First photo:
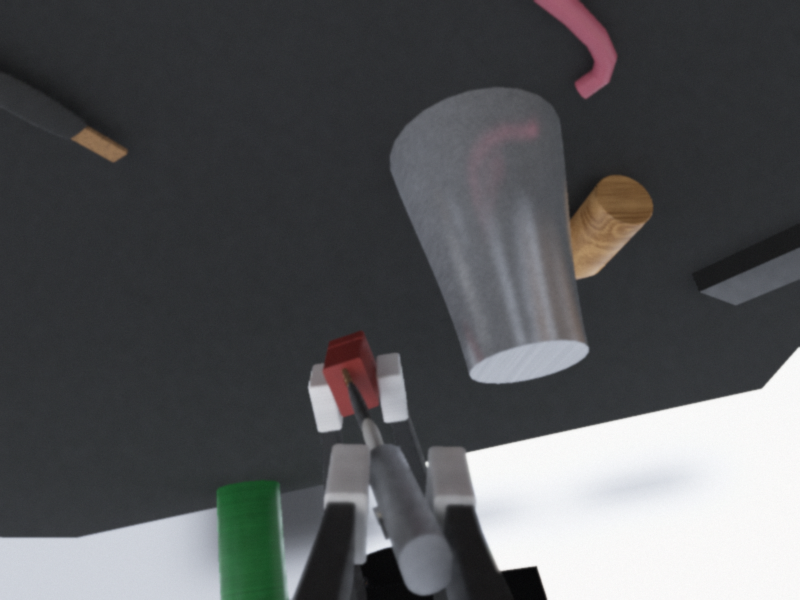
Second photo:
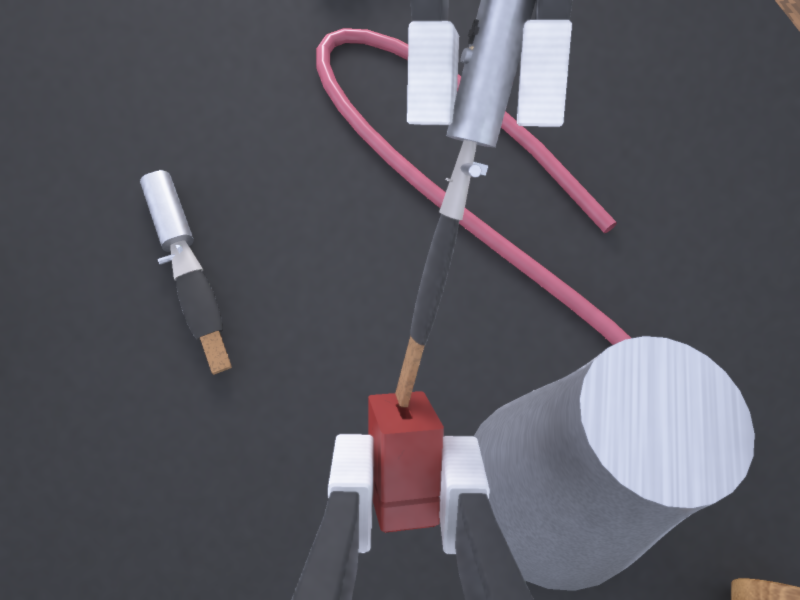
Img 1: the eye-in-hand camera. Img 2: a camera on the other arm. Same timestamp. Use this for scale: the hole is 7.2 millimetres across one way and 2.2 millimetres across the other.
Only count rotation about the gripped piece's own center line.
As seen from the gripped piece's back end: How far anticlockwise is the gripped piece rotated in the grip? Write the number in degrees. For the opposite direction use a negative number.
+19

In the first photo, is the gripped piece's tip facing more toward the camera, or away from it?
away

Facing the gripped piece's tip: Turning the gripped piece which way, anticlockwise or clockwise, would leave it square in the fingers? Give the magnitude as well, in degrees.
anticlockwise, 19°
